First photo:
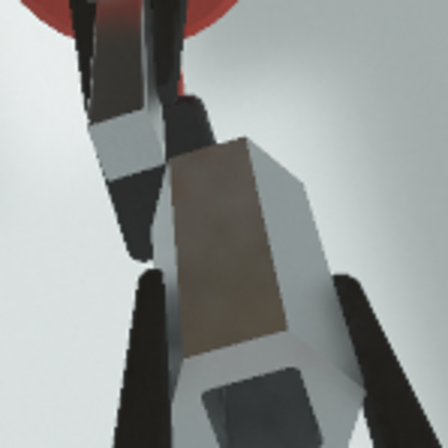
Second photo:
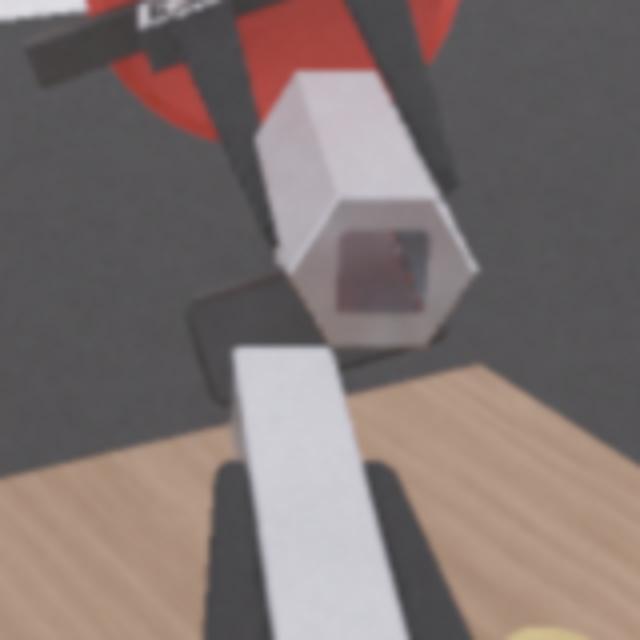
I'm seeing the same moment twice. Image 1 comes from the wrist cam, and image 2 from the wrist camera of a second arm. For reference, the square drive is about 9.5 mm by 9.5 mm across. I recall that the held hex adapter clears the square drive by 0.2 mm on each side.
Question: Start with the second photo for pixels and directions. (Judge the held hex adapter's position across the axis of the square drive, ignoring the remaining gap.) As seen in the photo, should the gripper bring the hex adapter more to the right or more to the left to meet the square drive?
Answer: It should bring it more to the left.

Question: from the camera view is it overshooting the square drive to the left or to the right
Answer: to the right

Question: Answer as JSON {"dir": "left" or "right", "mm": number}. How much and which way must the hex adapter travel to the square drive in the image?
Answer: {"dir": "left", "mm": 13.2}
